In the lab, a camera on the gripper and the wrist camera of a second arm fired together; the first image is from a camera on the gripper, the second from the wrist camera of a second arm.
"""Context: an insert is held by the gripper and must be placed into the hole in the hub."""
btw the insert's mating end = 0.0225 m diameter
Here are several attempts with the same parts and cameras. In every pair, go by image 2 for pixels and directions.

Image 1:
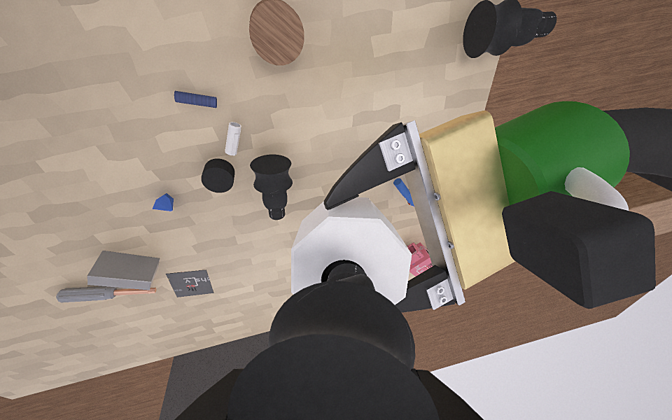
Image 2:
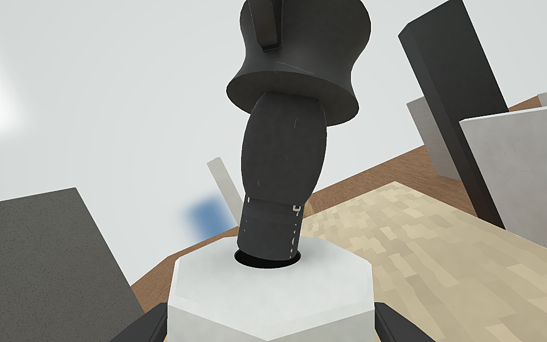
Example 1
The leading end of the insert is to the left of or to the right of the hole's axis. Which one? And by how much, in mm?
0.5 mm left
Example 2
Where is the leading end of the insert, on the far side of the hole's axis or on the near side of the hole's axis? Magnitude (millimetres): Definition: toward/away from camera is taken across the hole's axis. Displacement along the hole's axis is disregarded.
2.1 mm to the near side
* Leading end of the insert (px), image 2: (266, 249)
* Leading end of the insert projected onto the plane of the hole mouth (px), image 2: (266, 255)
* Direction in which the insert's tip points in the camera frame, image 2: [-0.17, 0.98, -0.05]

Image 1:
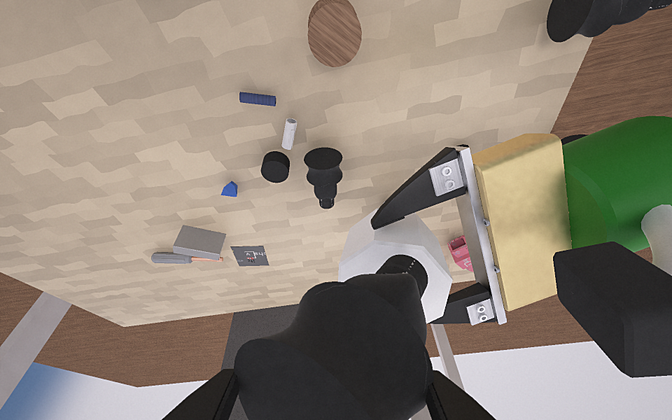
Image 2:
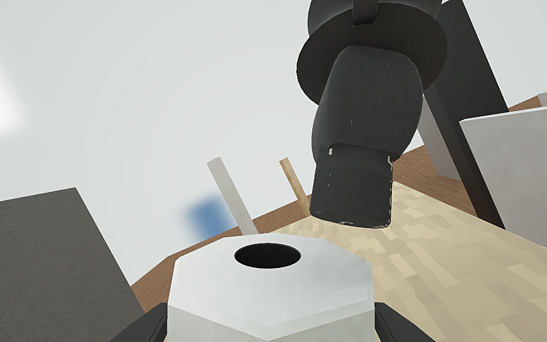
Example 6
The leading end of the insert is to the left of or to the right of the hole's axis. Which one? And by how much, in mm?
25.9 mm right
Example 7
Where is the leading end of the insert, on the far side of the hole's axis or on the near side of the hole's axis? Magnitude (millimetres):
14.6 mm to the near side
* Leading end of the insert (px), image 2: (346, 220)
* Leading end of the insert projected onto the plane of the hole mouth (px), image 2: (346, 277)
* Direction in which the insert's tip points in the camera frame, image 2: [-0.21, 0.93, -0.30]

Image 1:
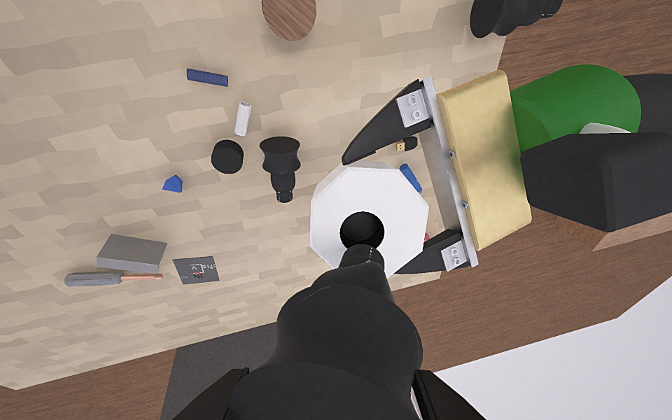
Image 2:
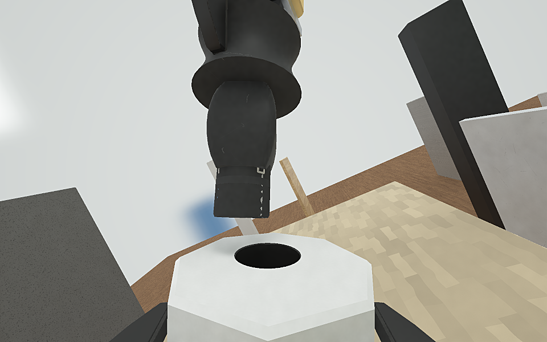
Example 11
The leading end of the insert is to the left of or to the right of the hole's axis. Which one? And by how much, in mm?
10.3 mm left
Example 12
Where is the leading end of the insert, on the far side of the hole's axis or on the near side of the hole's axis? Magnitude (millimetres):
5.5 mm to the far side
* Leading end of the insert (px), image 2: (241, 217)
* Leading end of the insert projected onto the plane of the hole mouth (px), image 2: (241, 249)
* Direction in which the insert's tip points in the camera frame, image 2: [-0.02, 0.97, -0.23]
